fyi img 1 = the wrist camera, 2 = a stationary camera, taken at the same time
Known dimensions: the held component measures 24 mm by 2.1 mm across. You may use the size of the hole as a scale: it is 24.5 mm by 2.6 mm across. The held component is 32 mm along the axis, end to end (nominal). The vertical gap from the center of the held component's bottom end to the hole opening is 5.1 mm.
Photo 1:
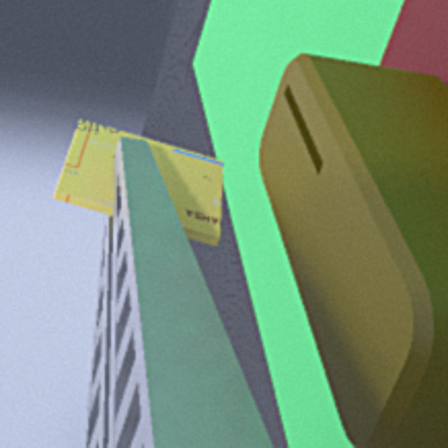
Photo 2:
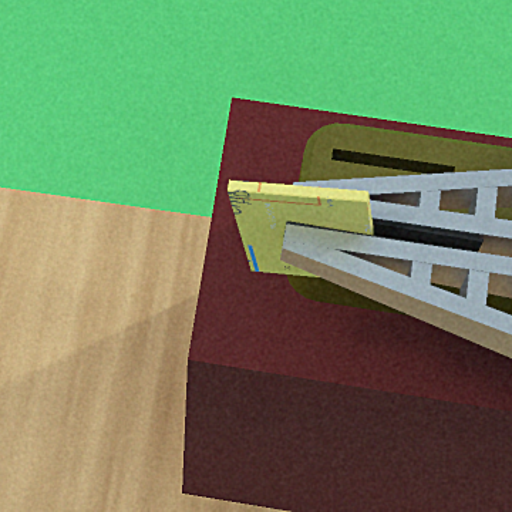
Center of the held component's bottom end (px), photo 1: [220, 201]
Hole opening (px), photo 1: [302, 125]
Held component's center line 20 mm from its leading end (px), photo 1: [125, 173]
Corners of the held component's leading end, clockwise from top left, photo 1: [223, 161], [220, 238], [217, 246], [221, 169]
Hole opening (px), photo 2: [393, 163]
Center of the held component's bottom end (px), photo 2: [314, 272]
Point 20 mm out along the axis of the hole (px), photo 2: [408, 115]
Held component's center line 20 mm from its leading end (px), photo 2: [304, 223]
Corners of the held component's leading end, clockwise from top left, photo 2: [253, 261], [379, 273], [377, 283], [251, 271]
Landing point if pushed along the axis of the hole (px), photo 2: [312, 282]
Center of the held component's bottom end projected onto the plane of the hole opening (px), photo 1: [244, 204]

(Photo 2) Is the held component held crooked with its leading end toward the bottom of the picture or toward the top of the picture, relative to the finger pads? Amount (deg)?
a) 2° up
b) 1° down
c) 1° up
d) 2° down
d

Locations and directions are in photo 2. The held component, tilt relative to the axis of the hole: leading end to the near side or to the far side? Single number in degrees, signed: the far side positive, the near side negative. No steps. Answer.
-1

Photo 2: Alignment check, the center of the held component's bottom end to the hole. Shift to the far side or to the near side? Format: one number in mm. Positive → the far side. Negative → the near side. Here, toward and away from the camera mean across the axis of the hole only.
29.5

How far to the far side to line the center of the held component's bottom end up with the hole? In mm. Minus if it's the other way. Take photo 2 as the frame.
29.5

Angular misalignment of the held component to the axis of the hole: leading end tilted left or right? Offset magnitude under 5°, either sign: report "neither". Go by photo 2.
Right

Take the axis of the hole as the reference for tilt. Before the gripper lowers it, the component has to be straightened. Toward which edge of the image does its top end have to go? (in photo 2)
Right

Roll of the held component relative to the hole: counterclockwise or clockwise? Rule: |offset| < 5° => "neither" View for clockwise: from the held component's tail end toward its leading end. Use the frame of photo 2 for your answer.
neither

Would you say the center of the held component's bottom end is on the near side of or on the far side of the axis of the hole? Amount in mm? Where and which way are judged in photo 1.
Far side, 26.6 mm

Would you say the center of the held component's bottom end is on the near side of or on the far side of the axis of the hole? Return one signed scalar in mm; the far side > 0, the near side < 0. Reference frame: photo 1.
26.6
